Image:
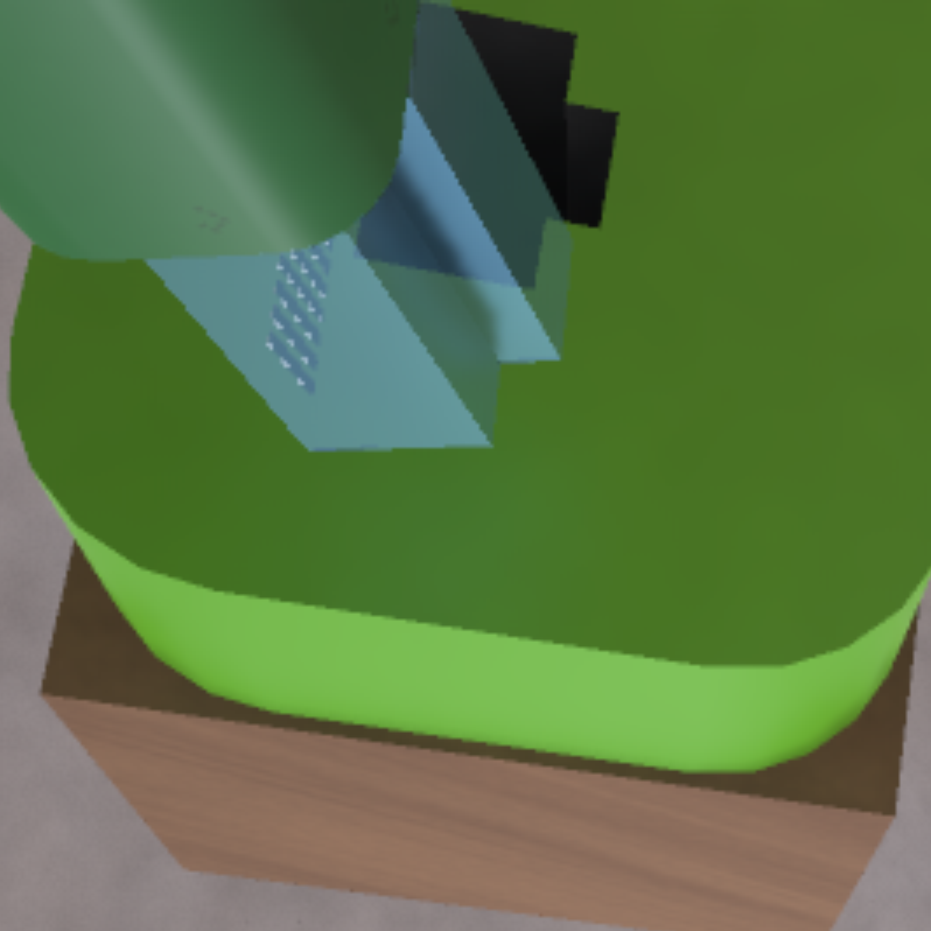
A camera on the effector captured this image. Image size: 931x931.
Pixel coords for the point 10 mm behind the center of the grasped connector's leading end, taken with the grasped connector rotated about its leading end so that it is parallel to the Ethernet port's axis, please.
[395, 161]

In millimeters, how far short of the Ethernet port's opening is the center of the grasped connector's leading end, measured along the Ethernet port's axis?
9 mm

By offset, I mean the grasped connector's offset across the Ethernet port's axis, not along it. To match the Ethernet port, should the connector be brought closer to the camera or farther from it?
Farther

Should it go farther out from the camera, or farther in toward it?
Farther out from the camera, 12 mm.

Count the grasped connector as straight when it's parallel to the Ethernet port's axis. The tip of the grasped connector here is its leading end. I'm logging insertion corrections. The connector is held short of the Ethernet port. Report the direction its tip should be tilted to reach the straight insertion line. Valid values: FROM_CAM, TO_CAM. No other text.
FROM_CAM

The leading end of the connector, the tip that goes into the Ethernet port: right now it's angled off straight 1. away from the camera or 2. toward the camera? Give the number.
2

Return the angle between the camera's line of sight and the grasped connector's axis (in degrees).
38

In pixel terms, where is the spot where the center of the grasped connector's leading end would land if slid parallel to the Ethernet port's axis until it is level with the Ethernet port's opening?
[435, 410]

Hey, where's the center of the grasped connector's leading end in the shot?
[419, 308]

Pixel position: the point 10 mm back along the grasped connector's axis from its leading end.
[303, 134]

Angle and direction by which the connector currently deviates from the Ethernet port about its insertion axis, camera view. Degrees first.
5° counterclockwise

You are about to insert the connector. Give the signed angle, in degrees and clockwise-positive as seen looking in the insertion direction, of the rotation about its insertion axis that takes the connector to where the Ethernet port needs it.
+5°

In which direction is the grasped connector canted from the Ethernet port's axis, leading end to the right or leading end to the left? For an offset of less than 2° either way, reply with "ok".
Right

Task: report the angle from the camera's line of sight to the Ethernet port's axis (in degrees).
31
